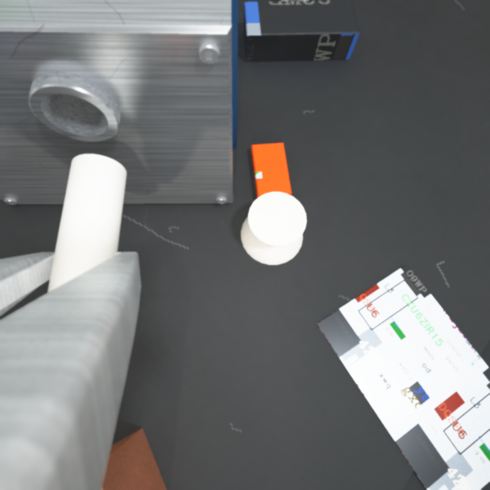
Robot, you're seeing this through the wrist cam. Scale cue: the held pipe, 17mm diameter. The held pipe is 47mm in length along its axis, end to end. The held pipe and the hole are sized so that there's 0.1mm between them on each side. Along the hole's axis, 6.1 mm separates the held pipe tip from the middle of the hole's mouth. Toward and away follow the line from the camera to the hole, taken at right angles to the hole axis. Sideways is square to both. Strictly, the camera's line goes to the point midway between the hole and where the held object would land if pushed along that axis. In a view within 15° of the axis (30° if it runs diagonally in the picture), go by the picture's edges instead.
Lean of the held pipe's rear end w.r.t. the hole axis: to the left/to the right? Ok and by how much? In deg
0°

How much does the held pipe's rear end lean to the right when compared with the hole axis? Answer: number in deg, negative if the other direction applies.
0

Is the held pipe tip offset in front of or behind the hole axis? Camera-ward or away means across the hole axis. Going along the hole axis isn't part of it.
Behind

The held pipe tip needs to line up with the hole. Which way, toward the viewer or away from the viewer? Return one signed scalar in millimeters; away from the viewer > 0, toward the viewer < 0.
-15.5

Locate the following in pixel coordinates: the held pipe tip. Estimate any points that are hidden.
(99, 169)

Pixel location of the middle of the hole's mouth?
(76, 117)

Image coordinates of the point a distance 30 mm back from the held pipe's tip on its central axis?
(87, 253)

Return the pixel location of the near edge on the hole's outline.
(77, 97)

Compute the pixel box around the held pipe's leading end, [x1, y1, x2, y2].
[71, 154, 126, 182]

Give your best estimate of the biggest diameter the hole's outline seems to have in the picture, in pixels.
71 px

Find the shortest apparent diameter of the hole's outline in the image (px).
36 px

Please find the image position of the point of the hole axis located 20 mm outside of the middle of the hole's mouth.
(65, 177)

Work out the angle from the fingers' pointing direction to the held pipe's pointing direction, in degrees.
57°

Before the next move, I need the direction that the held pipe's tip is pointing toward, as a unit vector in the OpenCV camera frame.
[-0.01, -0.95, 0.32]

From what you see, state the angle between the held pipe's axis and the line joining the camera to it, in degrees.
60°

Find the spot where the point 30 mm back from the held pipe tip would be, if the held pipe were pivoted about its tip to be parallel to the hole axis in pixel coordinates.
(88, 253)

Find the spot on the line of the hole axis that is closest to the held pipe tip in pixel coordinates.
(72, 134)

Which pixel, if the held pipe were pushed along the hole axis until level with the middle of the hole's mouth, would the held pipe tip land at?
(102, 153)

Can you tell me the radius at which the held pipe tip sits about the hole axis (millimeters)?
17.8 mm
